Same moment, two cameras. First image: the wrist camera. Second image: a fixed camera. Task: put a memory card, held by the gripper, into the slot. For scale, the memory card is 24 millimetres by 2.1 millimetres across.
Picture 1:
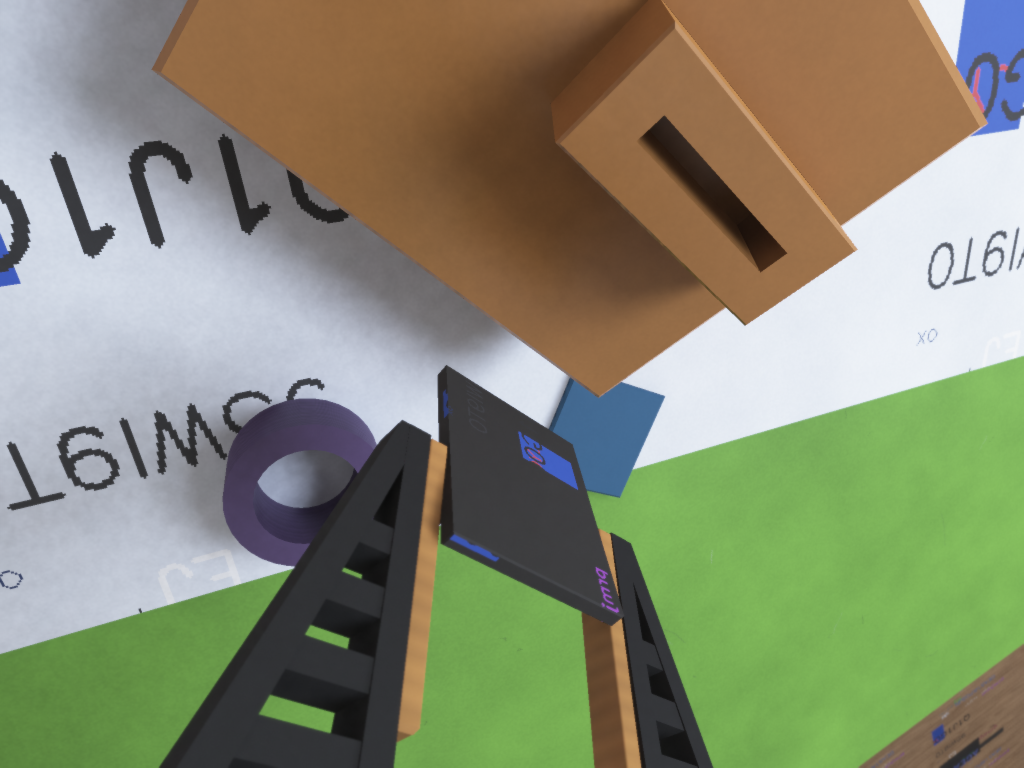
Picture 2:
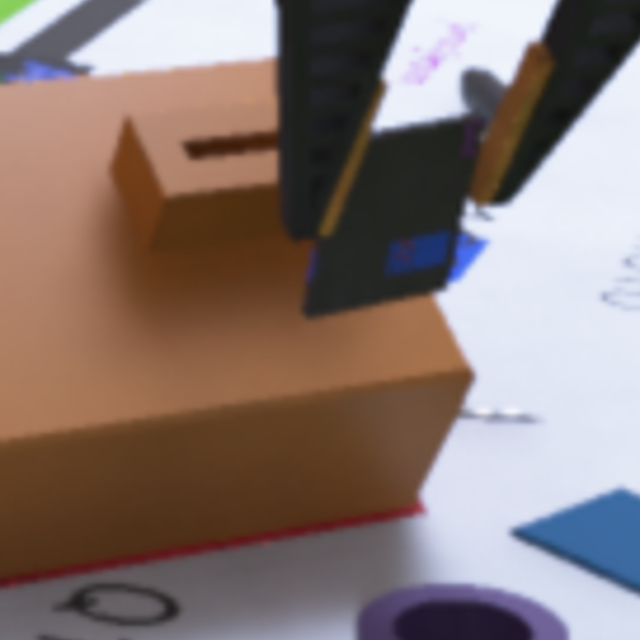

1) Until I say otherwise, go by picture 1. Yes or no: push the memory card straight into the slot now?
No. Swing the memory card's rear end 8 degrees left and 8 degrees to the far side, pivoting on its leading end. Turn it 3 degrees clockwise, as seen from its rear end. Move the memory card 31.8 mm right and 23.0 mm to the near side. Then push it straight in.
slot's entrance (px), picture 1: (716, 200)
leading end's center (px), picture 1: (508, 410)
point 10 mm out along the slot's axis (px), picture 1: (736, 242)
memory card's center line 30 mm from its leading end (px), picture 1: (536, 569)
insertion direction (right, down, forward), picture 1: [0.00, -0.68, 0.73]
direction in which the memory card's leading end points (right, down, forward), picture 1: [-0.12, -0.54, 0.83]
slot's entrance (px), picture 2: (259, 142)
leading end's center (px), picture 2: (374, 302)
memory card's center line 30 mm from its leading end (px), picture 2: (409, 138)
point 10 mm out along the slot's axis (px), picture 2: (276, 97)
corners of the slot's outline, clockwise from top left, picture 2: (180, 141), (328, 124), (338, 143), (189, 160)
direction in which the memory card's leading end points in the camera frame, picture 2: [-0.15, 0.71, 0.69]
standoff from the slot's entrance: 7.2 mm
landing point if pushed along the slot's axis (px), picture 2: (361, 332)
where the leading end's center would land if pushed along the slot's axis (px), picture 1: (508, 377)
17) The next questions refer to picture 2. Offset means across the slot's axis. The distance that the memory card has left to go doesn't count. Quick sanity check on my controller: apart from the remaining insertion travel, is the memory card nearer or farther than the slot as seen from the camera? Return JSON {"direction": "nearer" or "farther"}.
{"direction": "nearer"}
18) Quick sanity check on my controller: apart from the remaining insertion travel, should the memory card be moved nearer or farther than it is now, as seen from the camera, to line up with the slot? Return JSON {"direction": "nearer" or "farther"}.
{"direction": "farther"}
